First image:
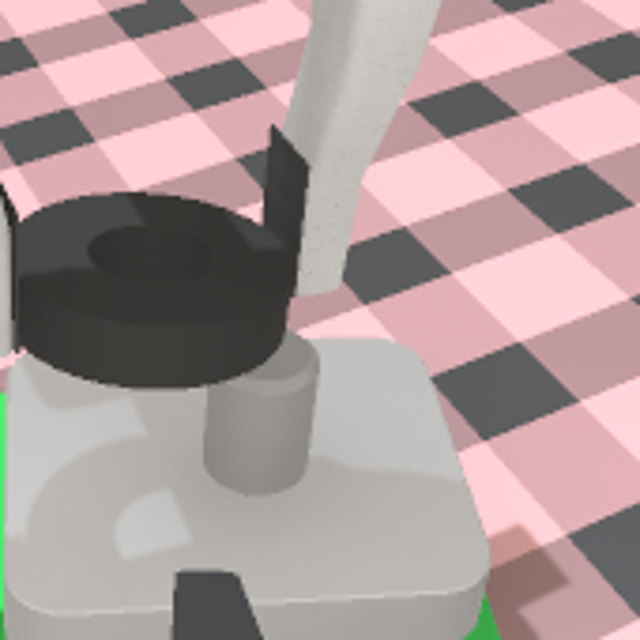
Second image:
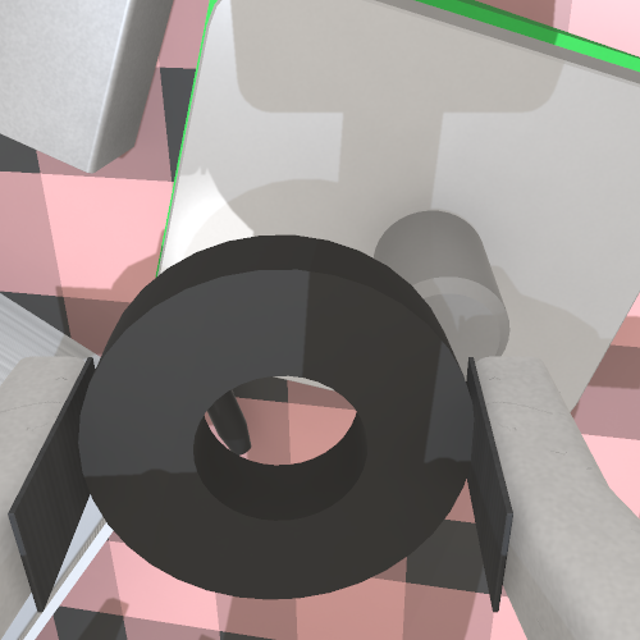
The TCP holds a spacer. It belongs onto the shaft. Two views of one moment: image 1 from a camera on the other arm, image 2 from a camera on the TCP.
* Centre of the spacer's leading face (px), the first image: (145, 314)
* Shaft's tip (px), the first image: (266, 351)
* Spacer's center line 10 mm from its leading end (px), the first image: (150, 264)
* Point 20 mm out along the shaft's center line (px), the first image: (275, 265)
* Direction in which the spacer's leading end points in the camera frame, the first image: [-0.13, 0.90, 0.42]
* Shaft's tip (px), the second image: (445, 341)
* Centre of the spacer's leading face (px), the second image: (280, 400)
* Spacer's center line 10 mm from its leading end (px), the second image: (281, 441)
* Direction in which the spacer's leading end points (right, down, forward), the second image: [-0.08, -0.40, 0.91]
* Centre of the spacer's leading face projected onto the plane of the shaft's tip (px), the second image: (287, 342)
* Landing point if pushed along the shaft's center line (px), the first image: (142, 379)
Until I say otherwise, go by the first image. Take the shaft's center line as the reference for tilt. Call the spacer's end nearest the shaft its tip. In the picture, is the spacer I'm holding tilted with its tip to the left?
Yes
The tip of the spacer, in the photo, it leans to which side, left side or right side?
left
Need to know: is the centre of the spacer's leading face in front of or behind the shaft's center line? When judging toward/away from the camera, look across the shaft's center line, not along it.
In front
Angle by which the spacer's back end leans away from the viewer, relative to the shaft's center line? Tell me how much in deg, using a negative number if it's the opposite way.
7
